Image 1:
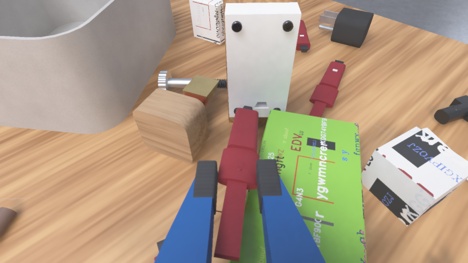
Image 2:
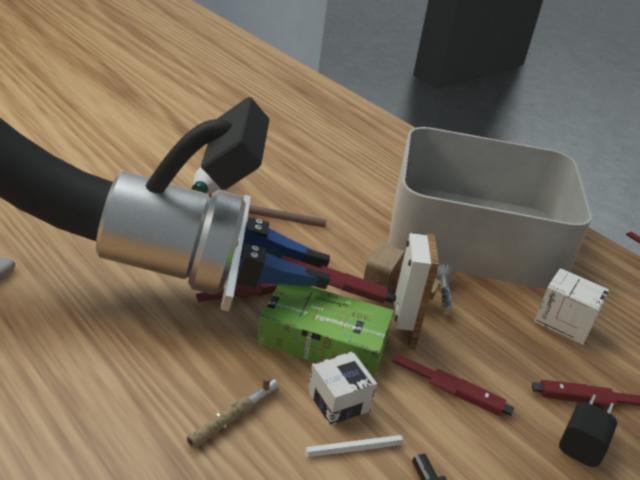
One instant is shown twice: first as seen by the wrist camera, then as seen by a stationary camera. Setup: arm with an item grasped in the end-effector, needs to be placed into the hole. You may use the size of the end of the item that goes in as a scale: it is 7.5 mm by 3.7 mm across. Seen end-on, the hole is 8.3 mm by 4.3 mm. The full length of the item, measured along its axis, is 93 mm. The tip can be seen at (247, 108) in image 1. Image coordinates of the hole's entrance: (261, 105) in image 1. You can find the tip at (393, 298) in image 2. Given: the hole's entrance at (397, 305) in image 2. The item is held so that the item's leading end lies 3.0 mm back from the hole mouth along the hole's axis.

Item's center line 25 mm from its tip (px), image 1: (244, 133)
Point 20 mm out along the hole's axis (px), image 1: (263, 129)
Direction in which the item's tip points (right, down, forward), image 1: [0.11, -0.58, 0.81]
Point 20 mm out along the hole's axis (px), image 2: (372, 302)
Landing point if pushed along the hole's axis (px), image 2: (397, 299)
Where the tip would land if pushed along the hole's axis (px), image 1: (247, 105)
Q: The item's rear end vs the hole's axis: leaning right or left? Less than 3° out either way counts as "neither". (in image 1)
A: Left
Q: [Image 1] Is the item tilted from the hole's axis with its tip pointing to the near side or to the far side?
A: Far side
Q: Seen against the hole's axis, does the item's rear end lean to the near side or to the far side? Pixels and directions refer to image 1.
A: Near side
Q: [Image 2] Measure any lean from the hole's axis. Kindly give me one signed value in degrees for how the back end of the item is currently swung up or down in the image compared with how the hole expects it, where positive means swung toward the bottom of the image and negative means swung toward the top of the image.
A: -12°
